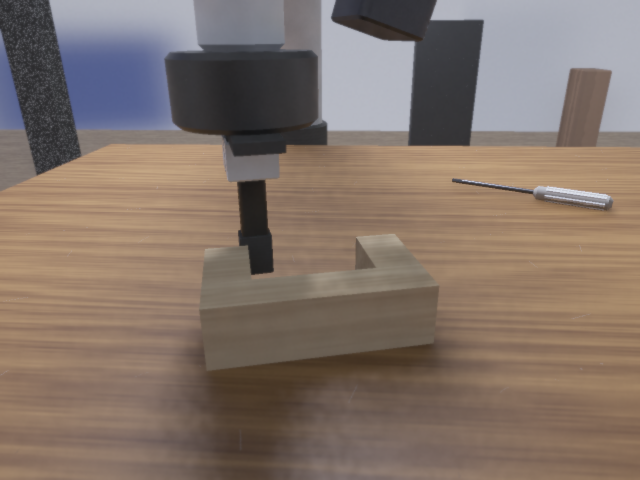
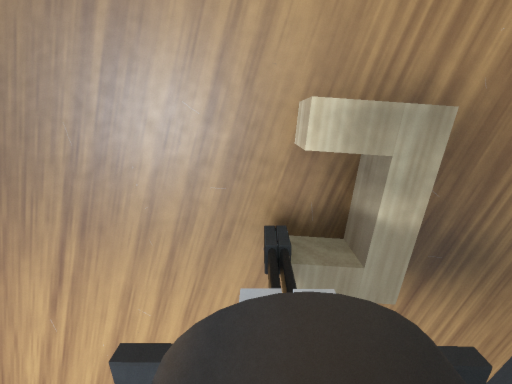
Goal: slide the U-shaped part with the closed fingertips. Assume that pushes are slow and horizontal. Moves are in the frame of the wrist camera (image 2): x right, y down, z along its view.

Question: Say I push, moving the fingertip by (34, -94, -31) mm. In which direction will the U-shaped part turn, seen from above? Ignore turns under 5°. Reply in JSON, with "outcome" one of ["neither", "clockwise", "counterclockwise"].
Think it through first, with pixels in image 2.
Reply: The push goes from (274, 238) to (351, 51).
In image 2, it goes mostly up.
The center of mass is at (359, 205).
The push's line passes left of the center of mass.
Pushing up, left of the center of mass, turns it clockwise.
Answer: {"outcome": "clockwise"}
